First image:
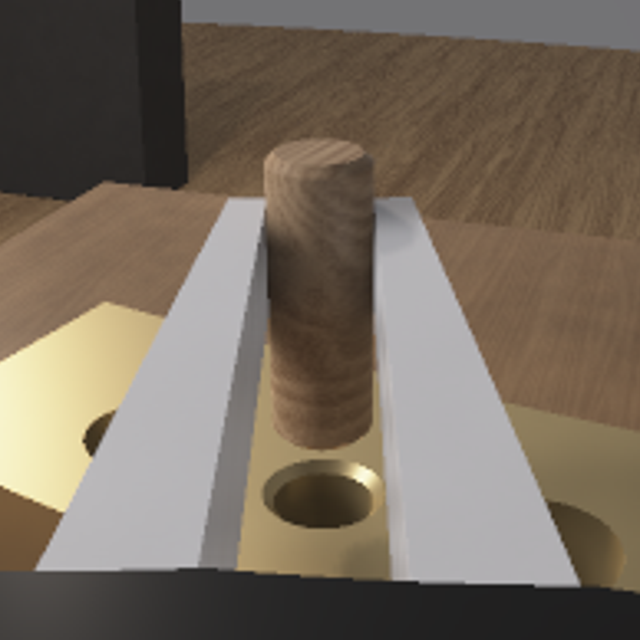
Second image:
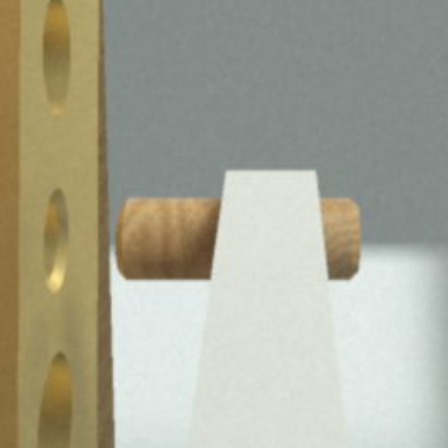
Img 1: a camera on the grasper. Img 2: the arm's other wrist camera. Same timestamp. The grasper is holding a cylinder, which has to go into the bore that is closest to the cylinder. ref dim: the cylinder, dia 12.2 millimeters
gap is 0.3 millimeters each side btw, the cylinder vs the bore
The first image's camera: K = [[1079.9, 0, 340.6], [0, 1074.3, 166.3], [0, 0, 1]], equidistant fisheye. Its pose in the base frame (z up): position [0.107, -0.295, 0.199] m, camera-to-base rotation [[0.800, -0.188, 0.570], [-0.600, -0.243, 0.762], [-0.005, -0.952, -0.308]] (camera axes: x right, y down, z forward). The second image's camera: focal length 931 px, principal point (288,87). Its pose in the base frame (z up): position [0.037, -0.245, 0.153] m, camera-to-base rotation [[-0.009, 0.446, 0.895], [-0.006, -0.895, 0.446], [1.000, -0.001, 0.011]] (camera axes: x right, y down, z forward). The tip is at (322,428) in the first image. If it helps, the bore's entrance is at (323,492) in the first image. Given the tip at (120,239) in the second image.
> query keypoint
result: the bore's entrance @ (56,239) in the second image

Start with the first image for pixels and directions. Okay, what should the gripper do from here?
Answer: It's lined up and straight, so push it straight in.
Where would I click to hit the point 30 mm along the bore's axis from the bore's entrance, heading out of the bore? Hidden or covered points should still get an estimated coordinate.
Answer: (320,277)
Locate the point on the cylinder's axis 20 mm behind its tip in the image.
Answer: (320,281)
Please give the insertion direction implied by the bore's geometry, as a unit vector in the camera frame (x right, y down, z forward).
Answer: [0.00, 0.95, 0.31]
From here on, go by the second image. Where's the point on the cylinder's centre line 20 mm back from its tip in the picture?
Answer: (254,239)
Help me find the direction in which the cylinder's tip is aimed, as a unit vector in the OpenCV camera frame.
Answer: [-1.00, 0.00, -0.01]
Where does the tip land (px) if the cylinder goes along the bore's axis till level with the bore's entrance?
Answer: (56,239)
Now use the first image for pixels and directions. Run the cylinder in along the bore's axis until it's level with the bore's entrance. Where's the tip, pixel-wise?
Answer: (323,492)
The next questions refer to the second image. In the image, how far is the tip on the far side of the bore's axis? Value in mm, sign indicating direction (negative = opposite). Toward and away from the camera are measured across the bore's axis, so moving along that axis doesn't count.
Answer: 0.1
